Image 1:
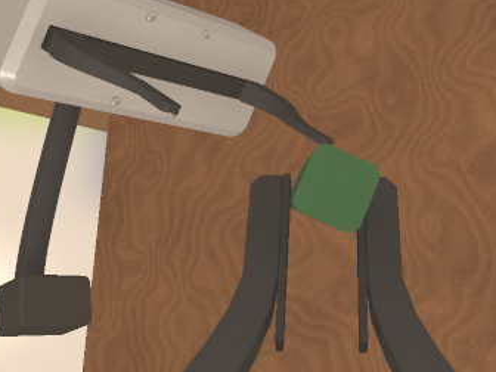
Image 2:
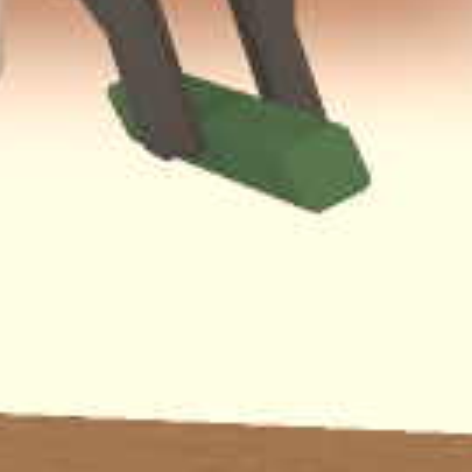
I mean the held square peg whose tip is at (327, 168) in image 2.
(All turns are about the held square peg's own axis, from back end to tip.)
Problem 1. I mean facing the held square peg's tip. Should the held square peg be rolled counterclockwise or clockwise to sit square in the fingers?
clockwise
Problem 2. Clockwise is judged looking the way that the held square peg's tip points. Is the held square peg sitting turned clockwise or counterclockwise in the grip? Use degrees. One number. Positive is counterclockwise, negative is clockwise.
-22.4
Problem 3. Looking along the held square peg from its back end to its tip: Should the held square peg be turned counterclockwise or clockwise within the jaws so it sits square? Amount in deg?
22.4° counterclockwise
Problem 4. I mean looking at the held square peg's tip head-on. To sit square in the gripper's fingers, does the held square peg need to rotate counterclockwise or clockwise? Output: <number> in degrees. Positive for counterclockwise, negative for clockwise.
-22.4
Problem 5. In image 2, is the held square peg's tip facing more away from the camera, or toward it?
toward
